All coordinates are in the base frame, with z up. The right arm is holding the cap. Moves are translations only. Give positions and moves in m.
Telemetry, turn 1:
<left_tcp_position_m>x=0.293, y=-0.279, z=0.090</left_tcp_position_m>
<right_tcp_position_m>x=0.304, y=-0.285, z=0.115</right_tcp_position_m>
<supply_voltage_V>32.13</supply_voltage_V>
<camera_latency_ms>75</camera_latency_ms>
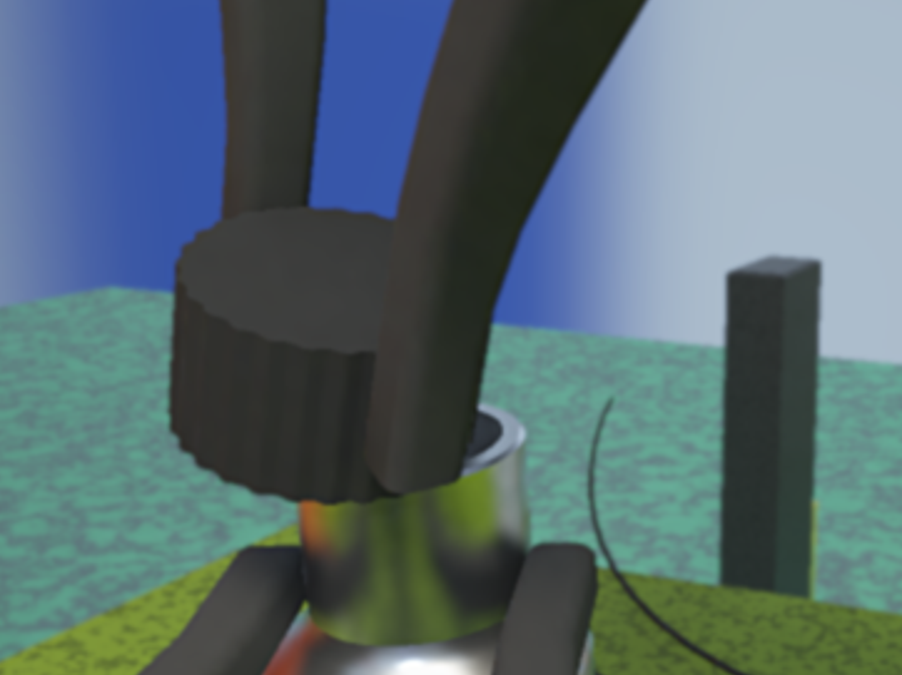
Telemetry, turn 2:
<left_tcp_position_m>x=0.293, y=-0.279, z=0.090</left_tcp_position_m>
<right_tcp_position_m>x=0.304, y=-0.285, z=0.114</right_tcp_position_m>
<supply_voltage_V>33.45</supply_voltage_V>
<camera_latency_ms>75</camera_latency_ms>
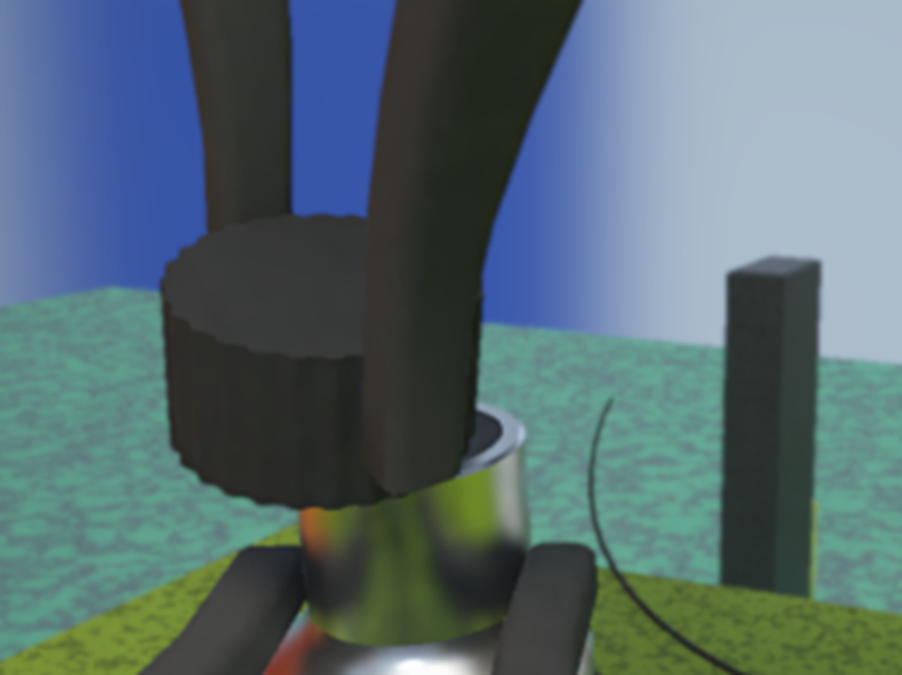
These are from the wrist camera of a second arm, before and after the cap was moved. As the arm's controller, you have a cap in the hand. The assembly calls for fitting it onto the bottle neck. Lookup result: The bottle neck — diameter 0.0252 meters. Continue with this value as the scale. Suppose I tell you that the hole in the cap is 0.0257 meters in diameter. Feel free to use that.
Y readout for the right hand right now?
-0.285 m
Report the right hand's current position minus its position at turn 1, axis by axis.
x=0.000, y=0.000, z=-0.001
